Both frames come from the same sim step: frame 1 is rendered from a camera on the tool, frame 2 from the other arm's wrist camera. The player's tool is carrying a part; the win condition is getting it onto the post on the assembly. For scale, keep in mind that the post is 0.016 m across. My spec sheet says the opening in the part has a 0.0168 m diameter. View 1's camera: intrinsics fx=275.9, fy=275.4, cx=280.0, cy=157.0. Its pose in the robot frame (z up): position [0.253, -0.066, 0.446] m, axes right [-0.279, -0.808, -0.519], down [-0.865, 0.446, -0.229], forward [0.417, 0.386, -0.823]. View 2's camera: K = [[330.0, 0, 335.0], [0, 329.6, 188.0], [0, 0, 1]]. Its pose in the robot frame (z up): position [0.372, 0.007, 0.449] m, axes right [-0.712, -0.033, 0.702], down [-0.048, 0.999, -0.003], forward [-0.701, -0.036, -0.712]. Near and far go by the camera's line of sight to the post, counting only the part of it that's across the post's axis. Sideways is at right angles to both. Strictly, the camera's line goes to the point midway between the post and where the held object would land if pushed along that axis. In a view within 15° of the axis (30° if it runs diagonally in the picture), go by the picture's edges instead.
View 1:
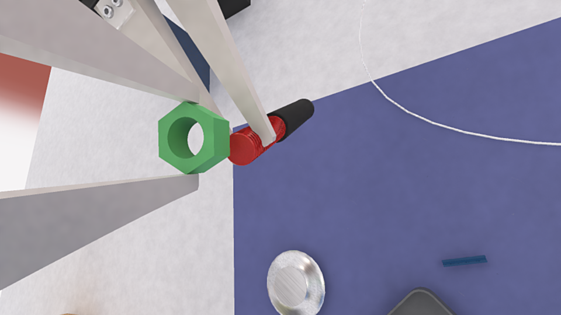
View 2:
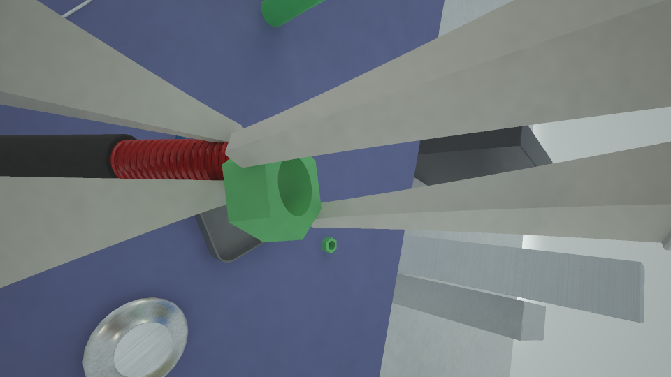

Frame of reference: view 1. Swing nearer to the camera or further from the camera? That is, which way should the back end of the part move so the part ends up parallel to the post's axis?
further
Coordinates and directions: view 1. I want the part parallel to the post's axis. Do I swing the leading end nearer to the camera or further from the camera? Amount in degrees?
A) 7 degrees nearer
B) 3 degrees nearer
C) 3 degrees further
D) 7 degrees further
A
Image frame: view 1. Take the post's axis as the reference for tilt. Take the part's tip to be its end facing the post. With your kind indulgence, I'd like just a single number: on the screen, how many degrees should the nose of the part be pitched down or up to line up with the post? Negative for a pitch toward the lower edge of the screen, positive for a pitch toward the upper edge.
+15°
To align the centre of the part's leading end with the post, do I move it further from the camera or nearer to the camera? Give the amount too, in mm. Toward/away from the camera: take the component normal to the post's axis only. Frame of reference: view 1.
nearer, 10.9 mm
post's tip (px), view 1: [239, 149]
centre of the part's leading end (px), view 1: [203, 139]
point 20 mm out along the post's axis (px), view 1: [217, 163]
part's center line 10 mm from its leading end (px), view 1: [190, 138]
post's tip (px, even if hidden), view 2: [262, 162]
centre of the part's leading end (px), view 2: [256, 191]
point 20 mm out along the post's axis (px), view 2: [321, 162]
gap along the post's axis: 4.2 mm
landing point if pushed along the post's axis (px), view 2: [243, 191]
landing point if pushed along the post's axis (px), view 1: [208, 137]
